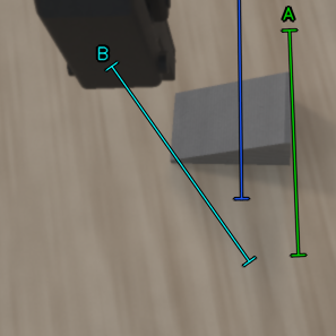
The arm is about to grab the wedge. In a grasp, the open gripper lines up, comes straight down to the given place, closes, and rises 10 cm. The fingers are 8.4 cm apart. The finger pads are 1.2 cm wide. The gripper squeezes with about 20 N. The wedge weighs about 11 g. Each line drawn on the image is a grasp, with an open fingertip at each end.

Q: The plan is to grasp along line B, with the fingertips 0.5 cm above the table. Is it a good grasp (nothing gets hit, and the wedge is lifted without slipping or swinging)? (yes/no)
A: no
